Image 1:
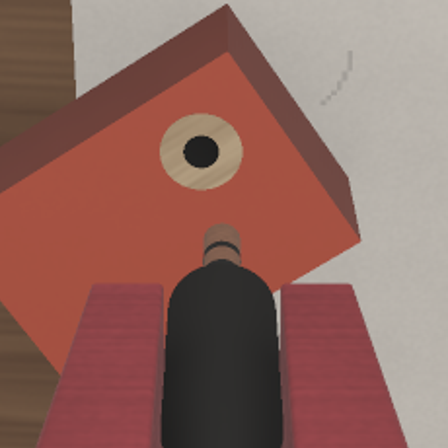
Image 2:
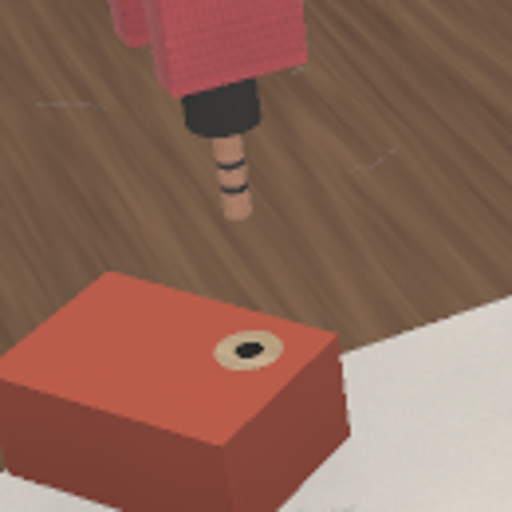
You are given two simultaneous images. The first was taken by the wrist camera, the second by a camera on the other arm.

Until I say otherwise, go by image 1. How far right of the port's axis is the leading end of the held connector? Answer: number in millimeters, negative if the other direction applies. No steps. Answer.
+2.3
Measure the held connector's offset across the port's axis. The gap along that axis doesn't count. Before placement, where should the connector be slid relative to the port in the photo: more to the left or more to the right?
It should be slid more to the left.
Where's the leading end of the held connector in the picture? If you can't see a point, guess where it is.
[222, 237]
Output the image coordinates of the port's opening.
[201, 151]
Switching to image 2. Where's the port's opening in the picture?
[248, 350]
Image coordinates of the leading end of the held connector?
[238, 215]
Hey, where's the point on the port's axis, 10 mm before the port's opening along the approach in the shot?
[238, 288]
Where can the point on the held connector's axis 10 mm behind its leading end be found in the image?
[228, 147]
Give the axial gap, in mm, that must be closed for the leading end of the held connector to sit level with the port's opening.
22.3 mm
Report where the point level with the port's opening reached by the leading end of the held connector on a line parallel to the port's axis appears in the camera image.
[260, 356]
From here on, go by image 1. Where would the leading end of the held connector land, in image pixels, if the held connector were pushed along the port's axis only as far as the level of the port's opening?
[222, 145]
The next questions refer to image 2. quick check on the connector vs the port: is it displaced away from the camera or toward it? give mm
toward the camera, 2.0 mm
